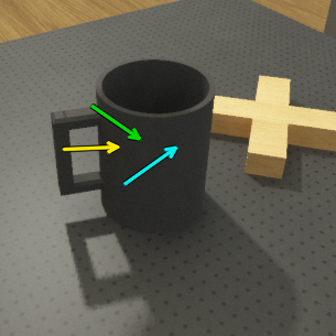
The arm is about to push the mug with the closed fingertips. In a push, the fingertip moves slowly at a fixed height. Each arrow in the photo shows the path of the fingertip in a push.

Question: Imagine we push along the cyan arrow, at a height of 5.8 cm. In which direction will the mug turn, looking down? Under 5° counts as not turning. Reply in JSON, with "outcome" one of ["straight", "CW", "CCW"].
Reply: {"outcome": "CCW"}
